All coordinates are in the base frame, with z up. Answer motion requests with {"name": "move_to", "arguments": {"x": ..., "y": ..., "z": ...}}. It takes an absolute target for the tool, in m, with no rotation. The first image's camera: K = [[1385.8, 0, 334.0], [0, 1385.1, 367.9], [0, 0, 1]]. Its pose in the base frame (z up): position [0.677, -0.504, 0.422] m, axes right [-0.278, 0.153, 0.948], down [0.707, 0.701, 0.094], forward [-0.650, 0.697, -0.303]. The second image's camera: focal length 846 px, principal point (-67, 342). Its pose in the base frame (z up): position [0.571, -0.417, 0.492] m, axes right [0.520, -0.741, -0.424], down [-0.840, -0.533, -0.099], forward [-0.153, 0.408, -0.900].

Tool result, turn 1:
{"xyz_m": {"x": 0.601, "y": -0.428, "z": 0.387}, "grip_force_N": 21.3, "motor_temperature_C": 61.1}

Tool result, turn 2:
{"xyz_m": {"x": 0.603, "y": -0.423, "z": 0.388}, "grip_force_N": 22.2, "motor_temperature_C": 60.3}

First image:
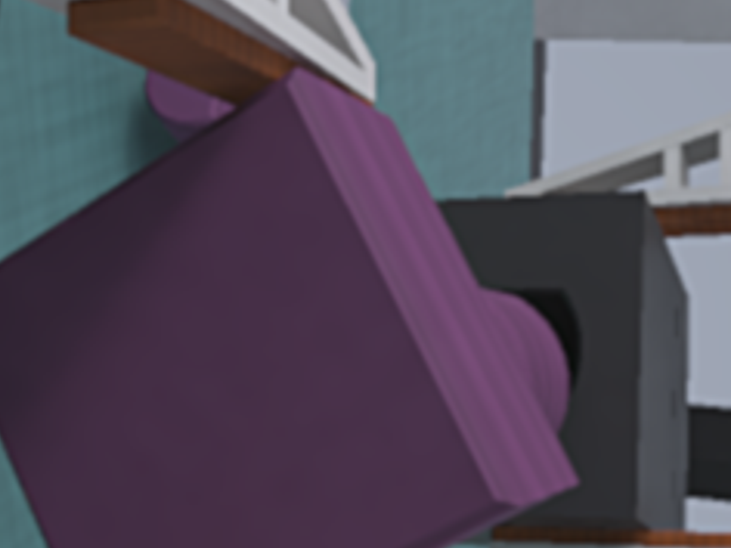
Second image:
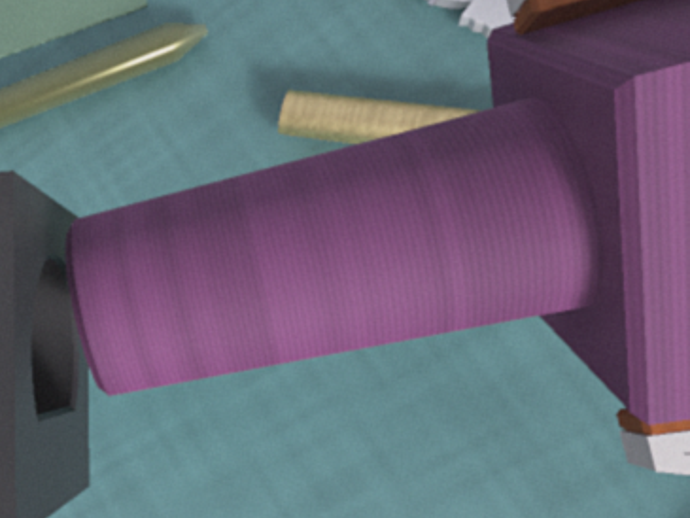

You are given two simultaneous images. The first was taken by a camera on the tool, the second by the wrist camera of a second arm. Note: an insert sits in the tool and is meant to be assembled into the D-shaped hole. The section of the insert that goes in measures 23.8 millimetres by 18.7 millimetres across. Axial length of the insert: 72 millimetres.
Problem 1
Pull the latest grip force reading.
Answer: 22.2 N
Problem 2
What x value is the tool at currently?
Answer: 0.603 m
